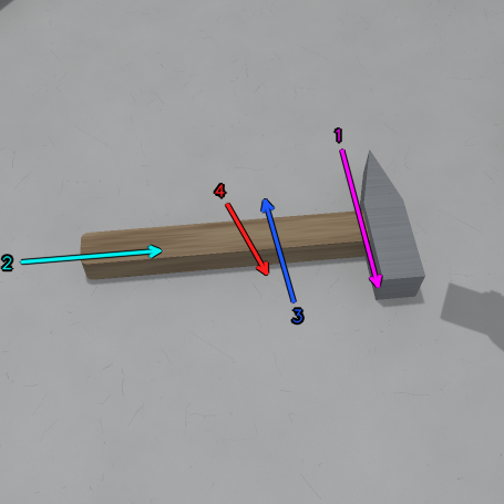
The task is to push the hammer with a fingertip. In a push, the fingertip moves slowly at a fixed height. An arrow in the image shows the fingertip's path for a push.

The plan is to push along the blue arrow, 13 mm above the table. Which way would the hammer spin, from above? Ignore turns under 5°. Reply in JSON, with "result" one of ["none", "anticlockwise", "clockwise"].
{"result": "clockwise"}
